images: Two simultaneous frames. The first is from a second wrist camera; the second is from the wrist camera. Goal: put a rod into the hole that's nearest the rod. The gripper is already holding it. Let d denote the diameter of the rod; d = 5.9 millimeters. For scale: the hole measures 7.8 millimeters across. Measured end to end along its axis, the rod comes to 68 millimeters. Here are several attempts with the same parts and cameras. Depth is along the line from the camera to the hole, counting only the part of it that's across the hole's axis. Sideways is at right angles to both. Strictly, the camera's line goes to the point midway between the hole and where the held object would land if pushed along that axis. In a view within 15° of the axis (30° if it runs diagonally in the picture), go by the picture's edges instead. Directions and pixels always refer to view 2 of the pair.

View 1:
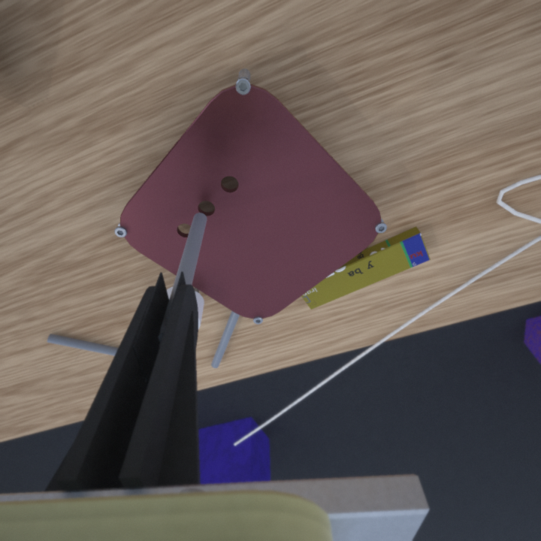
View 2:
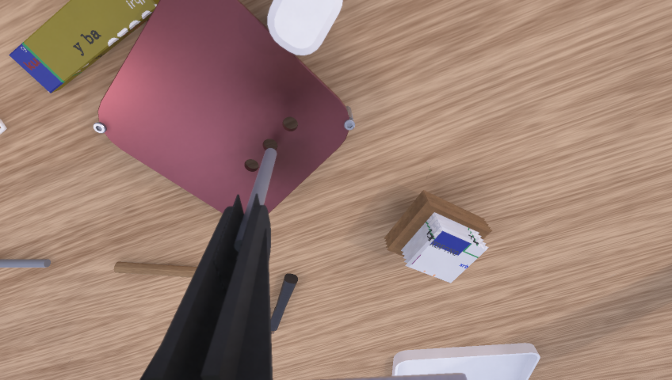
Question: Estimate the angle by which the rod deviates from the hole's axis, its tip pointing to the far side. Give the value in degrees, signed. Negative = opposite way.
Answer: 1
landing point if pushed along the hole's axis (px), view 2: (273, 145)

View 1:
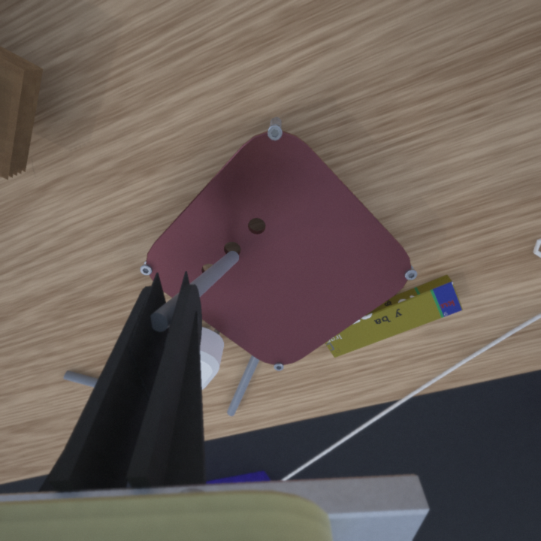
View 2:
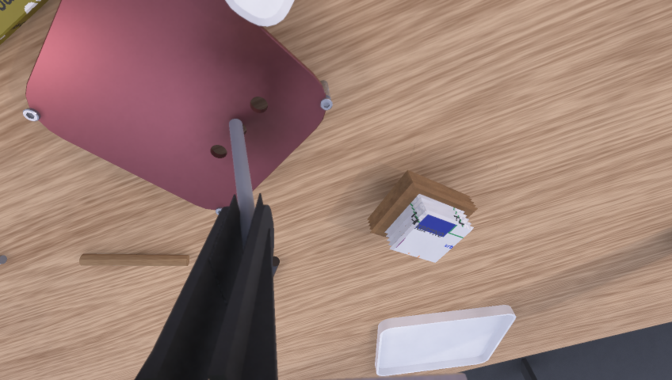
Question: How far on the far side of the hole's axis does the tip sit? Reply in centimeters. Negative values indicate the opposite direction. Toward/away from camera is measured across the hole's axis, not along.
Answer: -0.30
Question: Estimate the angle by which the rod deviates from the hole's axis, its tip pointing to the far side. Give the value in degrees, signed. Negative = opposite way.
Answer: -8
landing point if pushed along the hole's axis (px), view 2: (235, 122)
